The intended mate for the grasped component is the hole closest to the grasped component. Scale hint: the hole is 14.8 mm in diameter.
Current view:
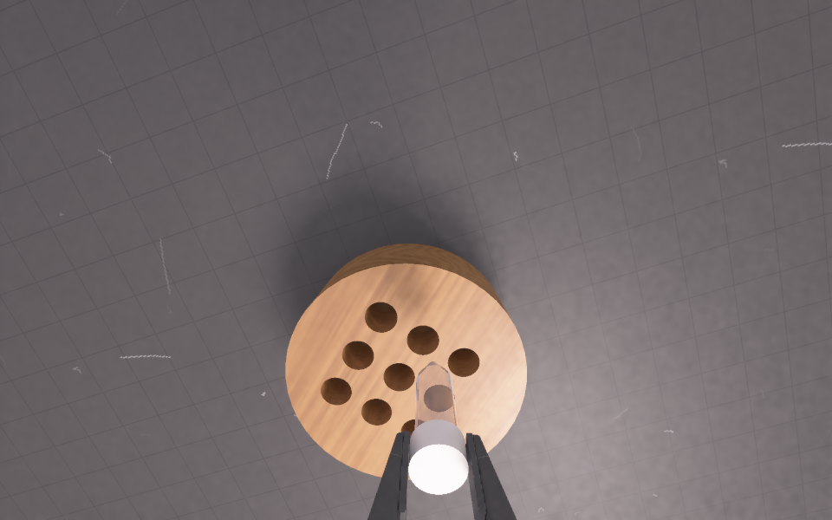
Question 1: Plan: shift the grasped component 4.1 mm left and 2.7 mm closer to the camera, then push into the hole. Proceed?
Yes. It's already straight, so go ahead.

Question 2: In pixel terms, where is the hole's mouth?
[423, 340]

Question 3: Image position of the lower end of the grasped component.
[433, 364]

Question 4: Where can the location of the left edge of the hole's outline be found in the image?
[406, 340]

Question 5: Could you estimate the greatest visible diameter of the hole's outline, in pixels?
32

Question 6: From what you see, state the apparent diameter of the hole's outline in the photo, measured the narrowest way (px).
30

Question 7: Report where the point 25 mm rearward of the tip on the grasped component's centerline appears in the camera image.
[435, 401]

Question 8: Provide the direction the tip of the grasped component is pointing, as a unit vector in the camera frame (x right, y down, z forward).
[0.01, -0.25, 0.97]

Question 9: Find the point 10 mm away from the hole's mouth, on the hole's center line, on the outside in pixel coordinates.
[423, 350]

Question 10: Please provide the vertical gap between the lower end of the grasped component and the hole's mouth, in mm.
17.2

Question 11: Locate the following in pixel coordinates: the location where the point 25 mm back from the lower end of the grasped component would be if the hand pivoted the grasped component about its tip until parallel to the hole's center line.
[435, 401]

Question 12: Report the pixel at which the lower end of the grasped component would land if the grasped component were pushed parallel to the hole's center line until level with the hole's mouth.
[432, 345]

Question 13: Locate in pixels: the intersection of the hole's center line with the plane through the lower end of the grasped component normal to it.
[423, 359]

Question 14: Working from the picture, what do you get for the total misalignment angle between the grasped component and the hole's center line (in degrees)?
0

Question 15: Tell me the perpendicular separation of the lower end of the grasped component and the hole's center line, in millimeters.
4.9
